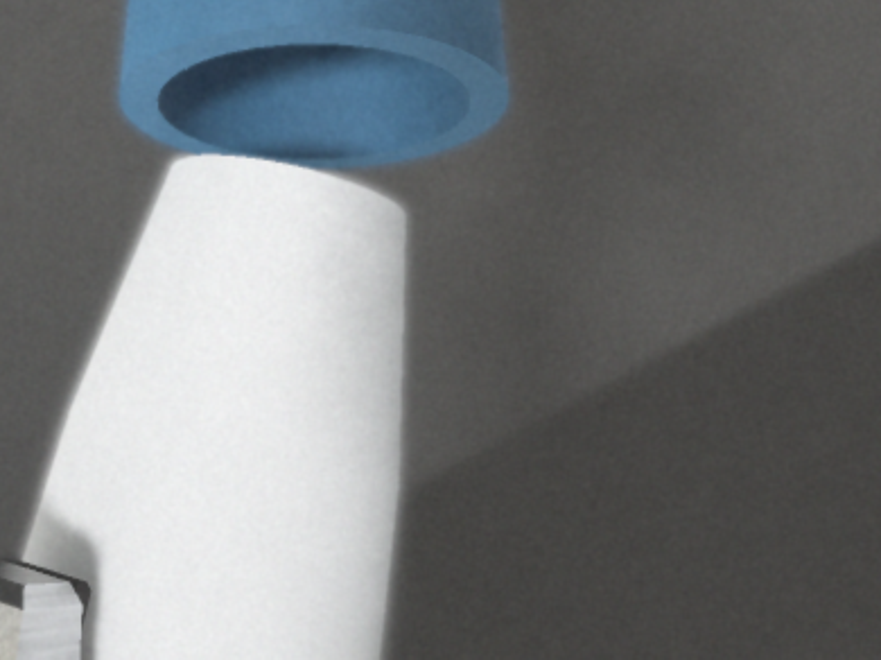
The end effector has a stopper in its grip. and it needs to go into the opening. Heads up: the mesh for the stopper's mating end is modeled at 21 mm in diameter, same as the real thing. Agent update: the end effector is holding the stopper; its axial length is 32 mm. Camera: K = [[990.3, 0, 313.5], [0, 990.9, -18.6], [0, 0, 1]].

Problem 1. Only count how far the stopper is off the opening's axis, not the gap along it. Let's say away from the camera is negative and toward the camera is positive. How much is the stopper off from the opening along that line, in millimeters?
-2.6 mm

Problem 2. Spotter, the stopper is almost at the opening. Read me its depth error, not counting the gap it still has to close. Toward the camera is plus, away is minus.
-2.6 mm

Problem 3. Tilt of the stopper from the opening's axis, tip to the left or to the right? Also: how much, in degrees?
right, 11°

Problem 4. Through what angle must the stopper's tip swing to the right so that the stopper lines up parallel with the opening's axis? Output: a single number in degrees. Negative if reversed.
-11

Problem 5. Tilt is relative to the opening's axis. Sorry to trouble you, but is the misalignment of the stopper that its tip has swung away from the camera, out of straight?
No
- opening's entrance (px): [313, 109]
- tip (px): [287, 194]
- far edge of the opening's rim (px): [312, 159]
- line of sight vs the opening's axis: 69°
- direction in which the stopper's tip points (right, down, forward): [0.20, -0.89, 0.41]
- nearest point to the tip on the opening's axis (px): [313, 183]
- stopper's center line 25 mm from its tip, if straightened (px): [282, 623]
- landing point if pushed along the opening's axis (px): [288, 122]
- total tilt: 12°
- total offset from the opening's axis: 3.2 mm
